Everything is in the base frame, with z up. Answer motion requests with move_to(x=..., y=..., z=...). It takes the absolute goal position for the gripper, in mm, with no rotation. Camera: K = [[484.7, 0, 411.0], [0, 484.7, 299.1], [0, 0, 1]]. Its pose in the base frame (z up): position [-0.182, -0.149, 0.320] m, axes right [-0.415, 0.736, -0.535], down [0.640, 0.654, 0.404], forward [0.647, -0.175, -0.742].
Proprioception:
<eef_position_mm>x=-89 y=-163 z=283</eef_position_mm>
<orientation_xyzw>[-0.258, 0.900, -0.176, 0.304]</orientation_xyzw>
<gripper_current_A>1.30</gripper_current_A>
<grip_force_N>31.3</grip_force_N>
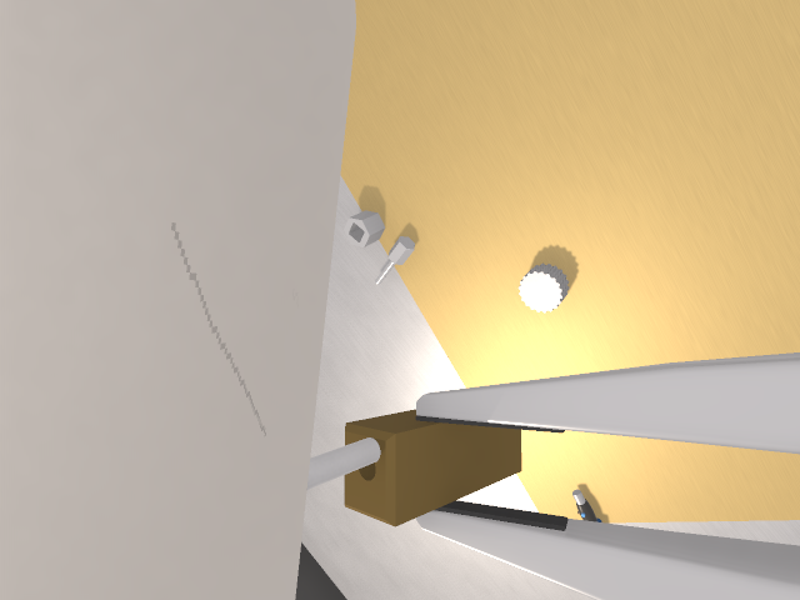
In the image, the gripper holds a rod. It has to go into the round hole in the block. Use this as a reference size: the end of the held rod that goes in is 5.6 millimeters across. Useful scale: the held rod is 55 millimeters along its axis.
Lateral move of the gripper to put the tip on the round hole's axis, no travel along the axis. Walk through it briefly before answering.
Now at x=-89 y=-163 z=283
Move by x=4 y=2 z=2
x: -89 + 4 = -85
y: -163 + 2 = -161
z: 283 + 2 = 285
Answer: move_to(x=-85, y=-161, z=285)
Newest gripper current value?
1.30 A
